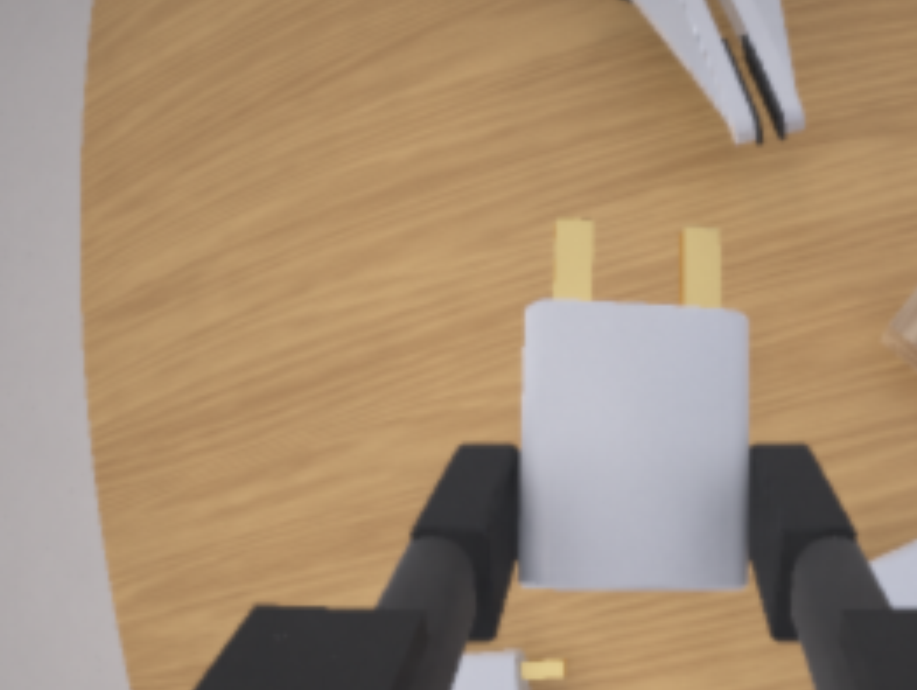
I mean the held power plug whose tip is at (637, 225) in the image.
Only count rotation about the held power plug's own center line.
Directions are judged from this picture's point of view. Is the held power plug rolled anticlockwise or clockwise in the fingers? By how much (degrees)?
8 degrees clockwise

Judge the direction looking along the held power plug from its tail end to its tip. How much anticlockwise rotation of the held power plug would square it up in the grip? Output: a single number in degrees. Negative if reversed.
8
